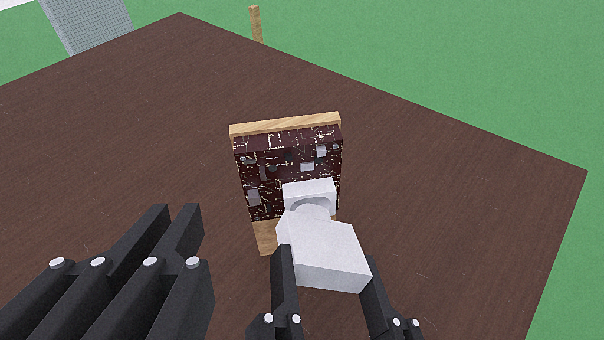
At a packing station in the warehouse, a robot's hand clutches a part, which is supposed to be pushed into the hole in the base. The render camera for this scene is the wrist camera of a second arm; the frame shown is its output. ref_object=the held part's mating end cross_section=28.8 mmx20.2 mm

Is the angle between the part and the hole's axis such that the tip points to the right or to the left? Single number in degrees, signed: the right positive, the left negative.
-3
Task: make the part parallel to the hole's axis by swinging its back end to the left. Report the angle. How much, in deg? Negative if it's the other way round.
3
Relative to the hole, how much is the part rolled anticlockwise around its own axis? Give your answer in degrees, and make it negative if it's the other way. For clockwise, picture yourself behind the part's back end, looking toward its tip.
-29
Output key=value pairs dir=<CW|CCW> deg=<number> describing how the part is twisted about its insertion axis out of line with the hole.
dir=CW deg=29
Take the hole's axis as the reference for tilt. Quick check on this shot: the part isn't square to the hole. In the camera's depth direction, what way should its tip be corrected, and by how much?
Toward the camera, 10°
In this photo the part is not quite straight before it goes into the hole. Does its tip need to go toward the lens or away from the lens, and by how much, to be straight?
Toward the lens, 10°
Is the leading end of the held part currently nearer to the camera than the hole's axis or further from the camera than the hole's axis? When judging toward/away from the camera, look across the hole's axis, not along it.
nearer
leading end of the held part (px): [311, 214]
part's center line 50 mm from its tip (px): [326, 266]
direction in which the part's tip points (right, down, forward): [-0.17, -0.58, 0.80]
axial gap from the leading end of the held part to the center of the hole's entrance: 7.9 mm
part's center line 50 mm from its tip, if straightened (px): [323, 275]
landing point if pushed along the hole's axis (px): [309, 205]
